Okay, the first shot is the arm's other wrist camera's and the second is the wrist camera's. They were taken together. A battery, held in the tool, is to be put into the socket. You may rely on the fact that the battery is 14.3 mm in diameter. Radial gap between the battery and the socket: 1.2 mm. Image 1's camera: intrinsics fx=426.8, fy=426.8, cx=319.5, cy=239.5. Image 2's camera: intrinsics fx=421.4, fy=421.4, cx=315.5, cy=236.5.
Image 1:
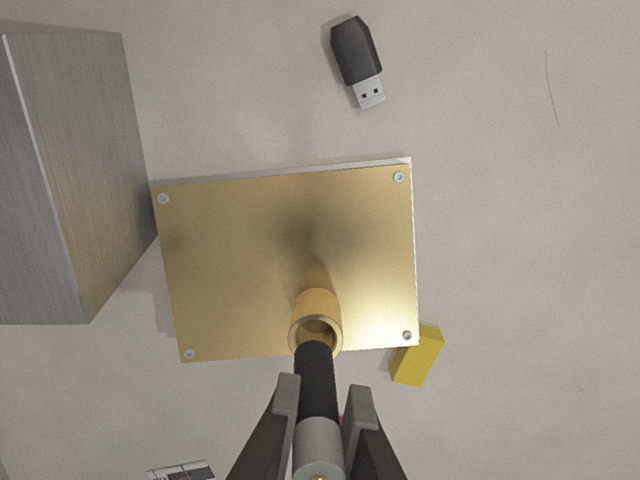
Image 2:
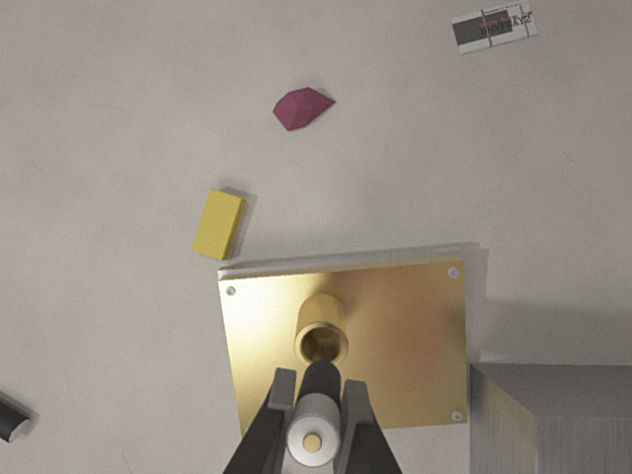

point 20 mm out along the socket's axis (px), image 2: (321, 371)
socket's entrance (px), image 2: (321, 347)
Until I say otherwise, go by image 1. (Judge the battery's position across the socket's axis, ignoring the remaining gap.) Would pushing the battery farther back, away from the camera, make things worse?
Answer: No
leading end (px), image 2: (322, 378)
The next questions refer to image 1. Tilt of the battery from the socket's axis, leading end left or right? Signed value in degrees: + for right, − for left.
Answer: -4
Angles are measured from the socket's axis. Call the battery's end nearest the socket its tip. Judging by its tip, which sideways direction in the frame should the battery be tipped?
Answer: Right
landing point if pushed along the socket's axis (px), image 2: (322, 354)
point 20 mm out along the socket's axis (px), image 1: (314, 363)
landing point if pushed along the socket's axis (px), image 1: (314, 332)
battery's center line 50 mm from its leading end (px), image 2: (312, 441)
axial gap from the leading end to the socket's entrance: 19.4 mm
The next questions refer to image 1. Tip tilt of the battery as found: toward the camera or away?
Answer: As found, the tip is tilted 13° toward the camera.
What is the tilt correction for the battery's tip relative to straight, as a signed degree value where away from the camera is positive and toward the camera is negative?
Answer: +13°
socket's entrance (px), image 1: (315, 340)
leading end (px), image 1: (313, 355)
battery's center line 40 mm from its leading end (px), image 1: (317, 448)
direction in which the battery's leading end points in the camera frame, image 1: [-0.04, -0.42, 0.91]
